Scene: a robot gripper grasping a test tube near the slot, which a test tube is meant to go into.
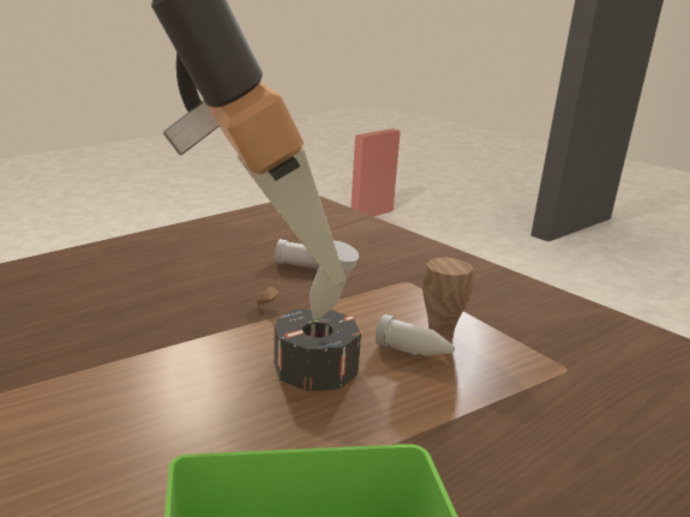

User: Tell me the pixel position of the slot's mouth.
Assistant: (317, 329)
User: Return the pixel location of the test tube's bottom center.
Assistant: (315, 317)
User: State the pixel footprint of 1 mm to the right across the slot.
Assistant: 1.2
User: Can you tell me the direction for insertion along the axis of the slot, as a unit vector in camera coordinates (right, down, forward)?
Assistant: [0.00, 0.90, 0.43]
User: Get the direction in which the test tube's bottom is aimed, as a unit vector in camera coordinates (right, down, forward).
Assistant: [-0.25, 0.79, 0.56]
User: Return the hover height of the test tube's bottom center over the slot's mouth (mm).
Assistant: 12 mm
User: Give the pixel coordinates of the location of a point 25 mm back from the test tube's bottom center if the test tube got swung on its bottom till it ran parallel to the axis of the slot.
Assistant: (316, 290)
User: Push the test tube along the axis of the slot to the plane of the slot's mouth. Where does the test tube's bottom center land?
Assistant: (315, 331)
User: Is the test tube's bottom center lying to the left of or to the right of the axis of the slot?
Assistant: Left
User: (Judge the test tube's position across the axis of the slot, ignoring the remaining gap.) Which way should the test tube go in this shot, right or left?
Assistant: It should go right.
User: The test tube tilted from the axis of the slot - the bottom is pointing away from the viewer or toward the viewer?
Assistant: Away
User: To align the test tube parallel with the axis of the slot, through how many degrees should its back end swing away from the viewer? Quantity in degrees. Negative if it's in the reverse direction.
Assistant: 8
